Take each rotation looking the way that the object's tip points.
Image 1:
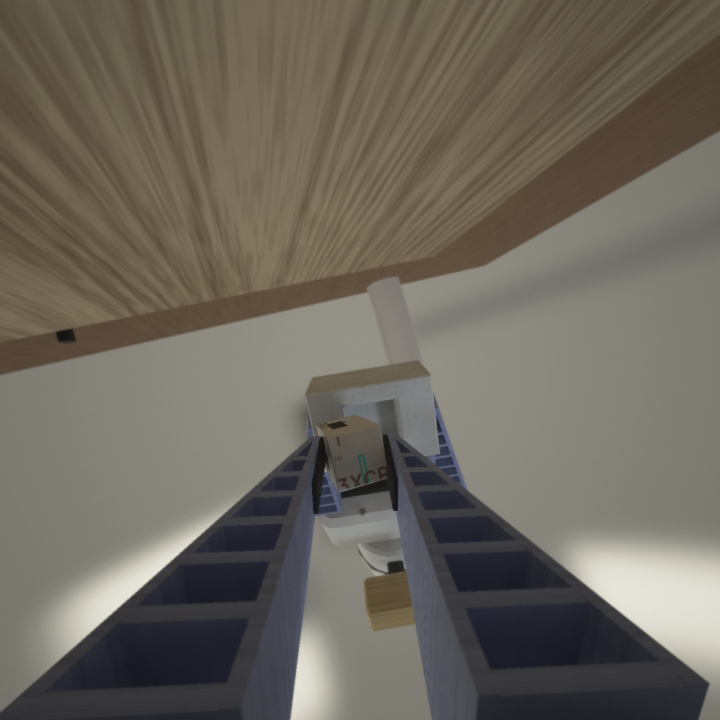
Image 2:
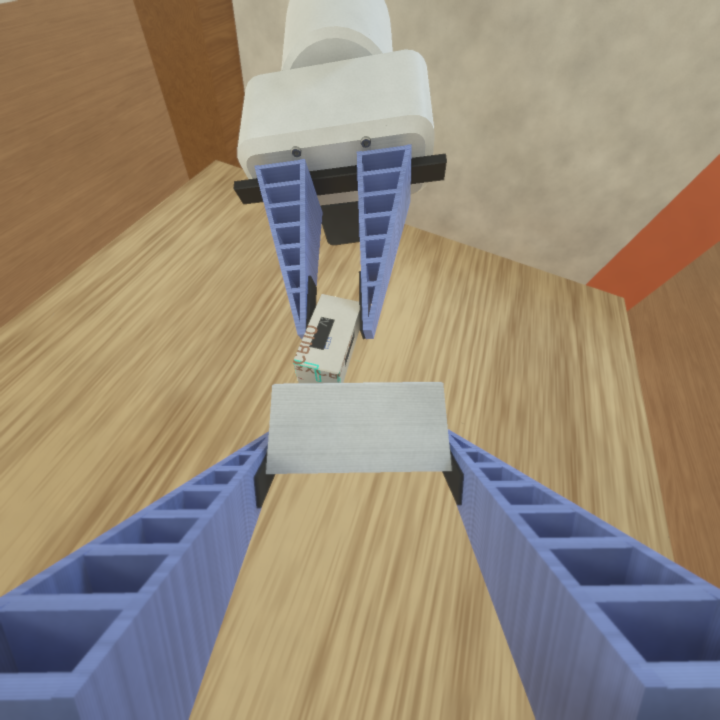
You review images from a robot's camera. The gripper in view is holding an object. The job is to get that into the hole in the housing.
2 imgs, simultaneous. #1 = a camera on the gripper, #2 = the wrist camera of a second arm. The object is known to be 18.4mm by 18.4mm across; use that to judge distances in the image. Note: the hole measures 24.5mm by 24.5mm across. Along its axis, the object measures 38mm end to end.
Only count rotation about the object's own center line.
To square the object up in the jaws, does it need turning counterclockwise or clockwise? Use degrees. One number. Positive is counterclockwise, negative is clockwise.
-10
